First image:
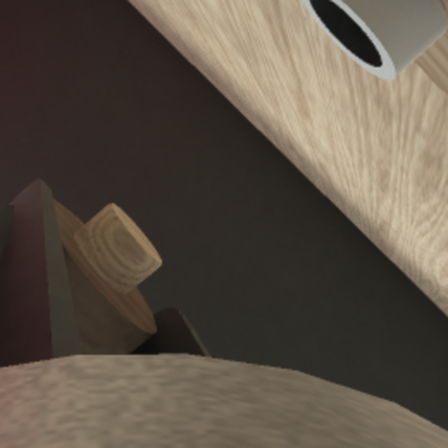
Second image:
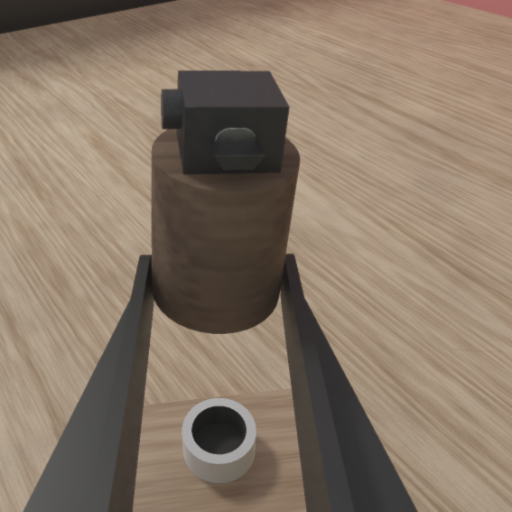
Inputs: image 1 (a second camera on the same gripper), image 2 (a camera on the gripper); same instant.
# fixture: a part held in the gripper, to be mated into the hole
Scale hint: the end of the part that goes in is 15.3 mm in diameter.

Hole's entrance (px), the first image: (344, 30)
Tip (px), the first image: (137, 233)
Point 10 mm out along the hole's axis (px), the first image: (298, 73)
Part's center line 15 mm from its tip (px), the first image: (77, 282)
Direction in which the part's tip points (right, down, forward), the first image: [0.74, -0.62, -0.23]
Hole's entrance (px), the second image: (219, 429)
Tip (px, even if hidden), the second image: (213, 311)
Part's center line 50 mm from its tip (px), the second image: (225, 151)
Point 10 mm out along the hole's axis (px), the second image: (218, 409)
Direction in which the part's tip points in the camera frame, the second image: [-0.05, 0.84, 0.54]
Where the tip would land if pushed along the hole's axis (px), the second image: (215, 425)
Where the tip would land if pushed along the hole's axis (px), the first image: (345, 34)

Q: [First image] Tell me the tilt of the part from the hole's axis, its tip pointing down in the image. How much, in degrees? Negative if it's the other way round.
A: +4

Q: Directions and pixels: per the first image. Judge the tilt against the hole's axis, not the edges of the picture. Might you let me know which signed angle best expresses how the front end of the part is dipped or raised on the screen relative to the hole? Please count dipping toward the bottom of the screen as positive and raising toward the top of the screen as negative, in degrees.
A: +4°

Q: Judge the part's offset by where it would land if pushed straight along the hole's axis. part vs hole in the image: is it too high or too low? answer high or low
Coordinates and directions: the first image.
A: low

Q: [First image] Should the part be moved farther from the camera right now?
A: No

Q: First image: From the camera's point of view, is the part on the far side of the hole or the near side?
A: The far side

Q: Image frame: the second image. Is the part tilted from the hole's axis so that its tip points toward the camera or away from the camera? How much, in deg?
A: 0 deg
